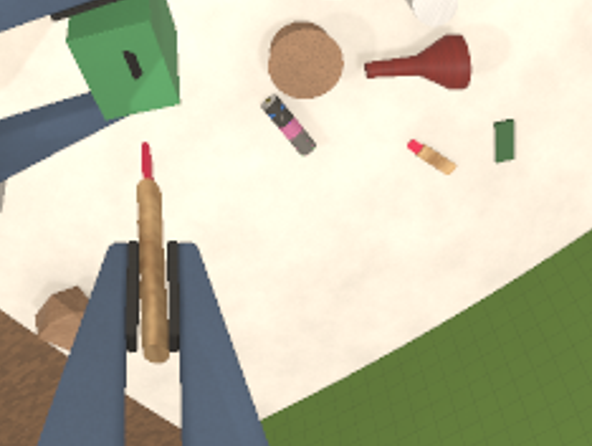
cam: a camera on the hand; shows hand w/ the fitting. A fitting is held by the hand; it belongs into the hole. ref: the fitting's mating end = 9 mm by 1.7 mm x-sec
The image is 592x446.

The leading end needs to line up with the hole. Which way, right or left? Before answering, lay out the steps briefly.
Leading end at (147, 150), hole at (133, 64)
Gap along the axis ≈ 23.8 mm
Pushed straight in, it lands at (146, 77)
Its miss has a component of 13.5 px right
Scale that way ≈ 4.09 px/mm
Offset = 13.5 / 4.09 = 3.3 mm
Answer: left

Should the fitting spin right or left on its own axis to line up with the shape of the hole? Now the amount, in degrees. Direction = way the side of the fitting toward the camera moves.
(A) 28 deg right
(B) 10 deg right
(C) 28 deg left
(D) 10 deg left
D

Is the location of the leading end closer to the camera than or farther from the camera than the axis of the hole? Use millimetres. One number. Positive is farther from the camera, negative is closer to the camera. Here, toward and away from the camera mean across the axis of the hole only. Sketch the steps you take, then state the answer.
Leading end at (147, 150), hole at (133, 64)
Gap along the axis ≈ 23.8 mm
Pushed straight in, it lands at (146, 77)
Its miss has a component of 12.6 px farther from the camera
Scale that way ≈ 2.99 px/mm
Offset = 12.6 / 2.99 = 4.2 mm
Answer: 4.2

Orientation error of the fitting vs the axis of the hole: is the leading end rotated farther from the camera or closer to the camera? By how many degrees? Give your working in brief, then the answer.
If it were straight, the fitting would be seen about 50° from end-on
It's seen about 53° from end-on
Its tail end leans 53 - 50 = 3° farther from the camera, so its leading end points closer to the camera
Answer: closer, 3 deg
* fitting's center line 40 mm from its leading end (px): (154, 319)
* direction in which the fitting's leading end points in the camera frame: [-0.06, -0.85, 0.52]
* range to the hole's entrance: 15.4 cm
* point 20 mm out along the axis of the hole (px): (132, 125)
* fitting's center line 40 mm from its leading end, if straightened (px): (149, 315)
